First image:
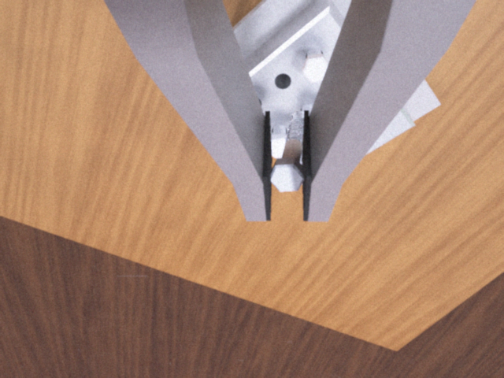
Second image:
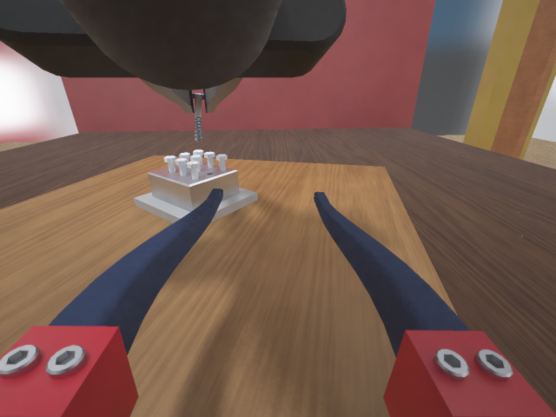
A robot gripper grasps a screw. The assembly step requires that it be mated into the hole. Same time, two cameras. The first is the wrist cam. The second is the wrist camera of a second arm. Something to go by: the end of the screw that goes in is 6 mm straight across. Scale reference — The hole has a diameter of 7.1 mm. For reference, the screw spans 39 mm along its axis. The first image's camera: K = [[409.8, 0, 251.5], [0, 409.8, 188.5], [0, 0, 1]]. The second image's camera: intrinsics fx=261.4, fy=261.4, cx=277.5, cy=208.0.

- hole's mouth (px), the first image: (282, 81)
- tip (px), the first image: (299, 117)
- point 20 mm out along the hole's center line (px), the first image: (282, 102)
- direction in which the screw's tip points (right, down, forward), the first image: [0.19, -0.59, 0.78]
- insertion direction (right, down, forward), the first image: [0.07, -0.62, 0.78]
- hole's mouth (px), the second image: (209, 173)
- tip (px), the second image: (198, 140)
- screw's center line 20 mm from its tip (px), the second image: (198, 117)
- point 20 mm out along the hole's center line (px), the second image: (207, 152)
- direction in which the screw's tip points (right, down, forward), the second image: [-0.11, 0.91, 0.41]
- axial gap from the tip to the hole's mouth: 31.3 mm
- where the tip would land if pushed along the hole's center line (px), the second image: (202, 174)
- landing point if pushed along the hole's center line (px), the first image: (297, 82)

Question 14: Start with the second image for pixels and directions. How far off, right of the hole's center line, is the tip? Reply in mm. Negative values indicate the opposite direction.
-6.3
